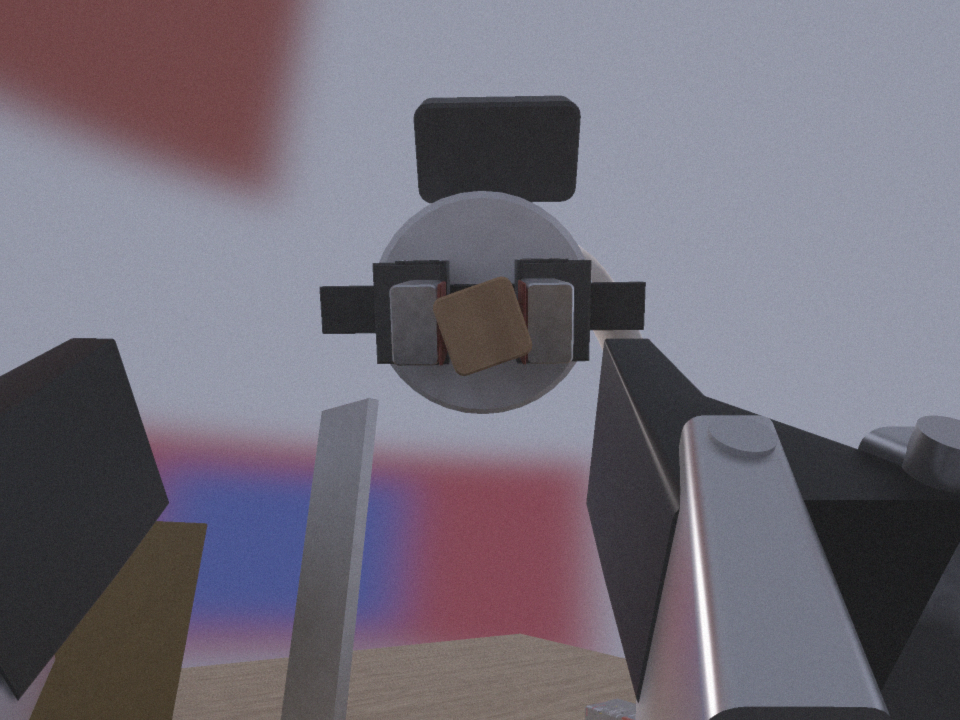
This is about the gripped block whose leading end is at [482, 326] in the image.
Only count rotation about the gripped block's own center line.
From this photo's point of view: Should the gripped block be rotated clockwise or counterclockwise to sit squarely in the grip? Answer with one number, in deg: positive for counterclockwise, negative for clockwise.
-19
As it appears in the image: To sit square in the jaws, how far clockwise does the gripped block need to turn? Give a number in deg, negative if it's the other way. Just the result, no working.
19
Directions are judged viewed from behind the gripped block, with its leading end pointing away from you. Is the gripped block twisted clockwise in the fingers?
yes
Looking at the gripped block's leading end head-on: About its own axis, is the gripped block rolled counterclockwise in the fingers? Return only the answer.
yes
